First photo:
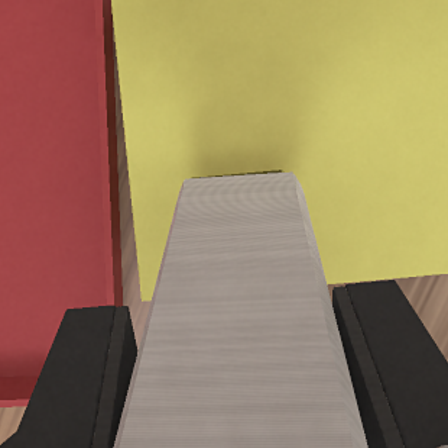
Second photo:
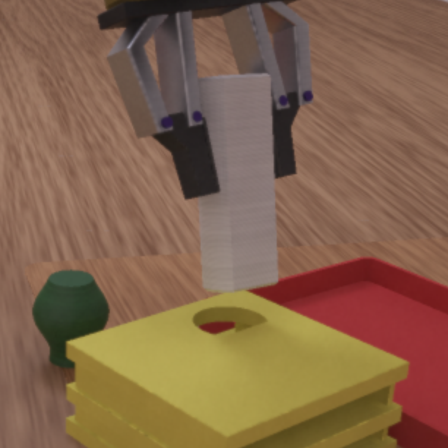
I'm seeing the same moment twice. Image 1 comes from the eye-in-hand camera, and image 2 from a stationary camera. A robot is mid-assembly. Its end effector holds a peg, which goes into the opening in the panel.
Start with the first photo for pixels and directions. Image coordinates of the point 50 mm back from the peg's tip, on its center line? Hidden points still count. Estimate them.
(240, 371)
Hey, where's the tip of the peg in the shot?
(241, 206)
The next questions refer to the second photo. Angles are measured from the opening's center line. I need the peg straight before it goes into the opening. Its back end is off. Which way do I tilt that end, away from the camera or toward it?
Toward the camera.
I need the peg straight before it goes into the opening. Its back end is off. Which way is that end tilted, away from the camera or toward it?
Away from the camera.
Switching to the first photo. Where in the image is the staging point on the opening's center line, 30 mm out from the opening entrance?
(246, 241)
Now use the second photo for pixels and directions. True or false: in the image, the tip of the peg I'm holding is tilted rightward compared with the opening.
True
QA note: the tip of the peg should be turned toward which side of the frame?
Left
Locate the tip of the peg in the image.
(240, 287)
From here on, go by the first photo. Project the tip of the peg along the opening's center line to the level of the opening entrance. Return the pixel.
(237, 191)
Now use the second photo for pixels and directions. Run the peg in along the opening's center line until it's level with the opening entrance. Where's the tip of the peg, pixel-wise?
(237, 325)
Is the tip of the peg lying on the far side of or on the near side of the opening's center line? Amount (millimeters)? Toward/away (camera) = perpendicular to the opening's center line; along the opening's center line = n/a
near side, 3.1 mm
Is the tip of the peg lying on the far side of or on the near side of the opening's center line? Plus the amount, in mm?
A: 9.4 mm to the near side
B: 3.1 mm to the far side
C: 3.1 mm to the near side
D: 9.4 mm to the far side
C
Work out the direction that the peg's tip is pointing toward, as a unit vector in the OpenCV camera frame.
[0.08, 0.98, 0.19]
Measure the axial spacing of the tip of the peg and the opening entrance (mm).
17.2 mm
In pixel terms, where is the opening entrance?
(230, 321)
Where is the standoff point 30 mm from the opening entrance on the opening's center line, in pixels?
(235, 254)
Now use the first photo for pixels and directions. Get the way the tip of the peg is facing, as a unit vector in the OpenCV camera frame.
[0.06, -0.31, 0.95]
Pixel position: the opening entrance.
(238, 206)
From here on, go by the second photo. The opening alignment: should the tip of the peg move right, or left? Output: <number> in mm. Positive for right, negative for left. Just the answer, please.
-3.2
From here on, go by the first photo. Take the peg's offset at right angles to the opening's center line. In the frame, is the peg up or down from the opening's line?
It's up from the line in the frame.
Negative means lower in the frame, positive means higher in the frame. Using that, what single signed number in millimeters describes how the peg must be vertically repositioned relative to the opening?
-4.4 mm
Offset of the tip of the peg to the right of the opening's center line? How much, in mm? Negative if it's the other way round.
-0.4
